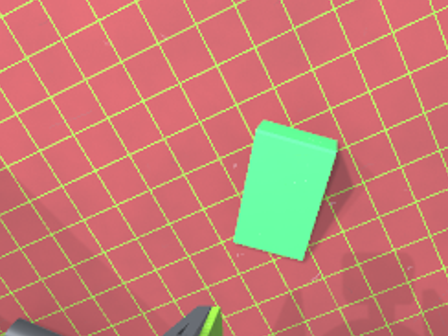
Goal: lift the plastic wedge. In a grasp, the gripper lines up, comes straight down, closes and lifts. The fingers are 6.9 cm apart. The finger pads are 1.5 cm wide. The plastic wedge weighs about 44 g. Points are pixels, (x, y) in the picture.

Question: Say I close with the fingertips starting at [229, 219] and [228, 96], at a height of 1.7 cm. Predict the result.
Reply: The fingers miss it, and close on air.
